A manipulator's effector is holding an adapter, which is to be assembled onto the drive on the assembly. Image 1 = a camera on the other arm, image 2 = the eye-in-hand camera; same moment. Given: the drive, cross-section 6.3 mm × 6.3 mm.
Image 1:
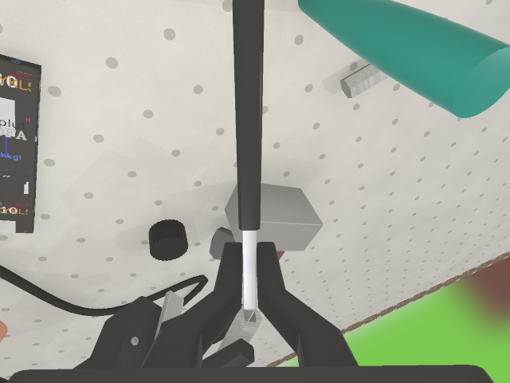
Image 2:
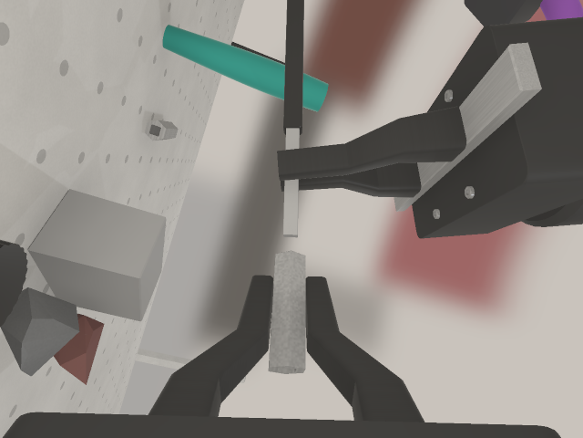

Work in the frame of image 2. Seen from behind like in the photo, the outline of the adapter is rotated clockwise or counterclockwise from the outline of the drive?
clockwise
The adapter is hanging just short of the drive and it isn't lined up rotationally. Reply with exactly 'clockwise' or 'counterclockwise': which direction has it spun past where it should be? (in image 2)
clockwise
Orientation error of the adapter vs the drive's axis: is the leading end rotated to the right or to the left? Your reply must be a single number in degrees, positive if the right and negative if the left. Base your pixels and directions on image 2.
0.4
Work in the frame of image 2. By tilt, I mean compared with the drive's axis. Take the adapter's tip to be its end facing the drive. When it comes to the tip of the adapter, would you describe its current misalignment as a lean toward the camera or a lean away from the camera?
Away
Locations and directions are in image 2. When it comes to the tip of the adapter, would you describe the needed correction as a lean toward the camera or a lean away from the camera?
Toward
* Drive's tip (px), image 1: (249, 303)
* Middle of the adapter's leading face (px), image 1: (249, 316)
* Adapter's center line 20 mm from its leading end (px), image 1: (237, 337)
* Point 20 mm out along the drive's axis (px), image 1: (249, 327)
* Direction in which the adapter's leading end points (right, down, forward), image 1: [0.35, -0.81, -0.47]
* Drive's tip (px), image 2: (290, 236)
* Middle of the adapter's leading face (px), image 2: (289, 258)
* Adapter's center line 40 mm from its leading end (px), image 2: (287, 355)
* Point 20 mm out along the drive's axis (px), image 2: (289, 282)
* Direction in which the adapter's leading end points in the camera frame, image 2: [0.03, -0.82, 0.57]
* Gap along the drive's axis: 0.0099 m
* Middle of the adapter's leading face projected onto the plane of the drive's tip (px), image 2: (290, 236)
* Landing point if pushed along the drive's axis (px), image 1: (249, 303)
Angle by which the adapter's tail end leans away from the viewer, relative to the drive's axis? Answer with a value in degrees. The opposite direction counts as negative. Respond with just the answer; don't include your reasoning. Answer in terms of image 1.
-0.4
